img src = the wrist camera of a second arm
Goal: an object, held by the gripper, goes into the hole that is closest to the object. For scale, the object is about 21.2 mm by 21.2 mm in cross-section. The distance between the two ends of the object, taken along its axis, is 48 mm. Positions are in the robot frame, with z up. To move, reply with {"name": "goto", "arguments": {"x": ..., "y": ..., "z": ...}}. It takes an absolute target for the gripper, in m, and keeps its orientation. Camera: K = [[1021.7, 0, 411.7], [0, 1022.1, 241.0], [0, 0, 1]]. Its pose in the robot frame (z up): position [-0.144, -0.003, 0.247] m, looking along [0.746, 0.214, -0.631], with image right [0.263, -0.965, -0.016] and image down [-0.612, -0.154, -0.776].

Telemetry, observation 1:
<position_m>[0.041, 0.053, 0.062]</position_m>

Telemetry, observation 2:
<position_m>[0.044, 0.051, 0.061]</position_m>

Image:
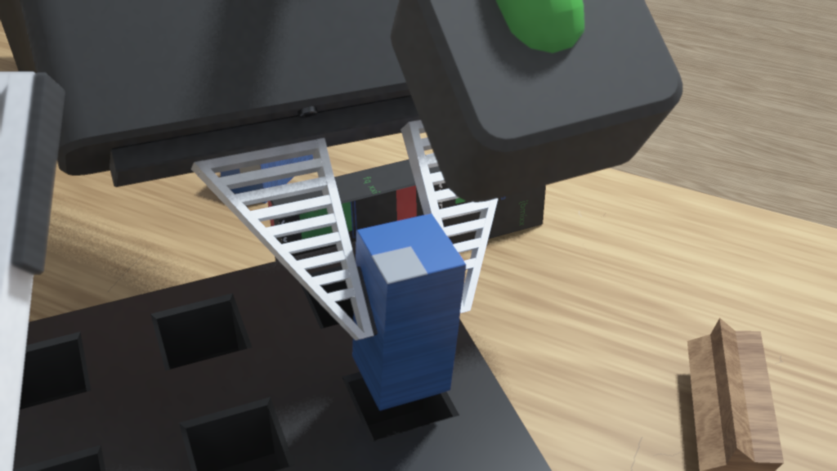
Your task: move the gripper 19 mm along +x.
{"name": "goto", "arguments": {"x": 0.063, "y": 0.051, "z": 0.061}}
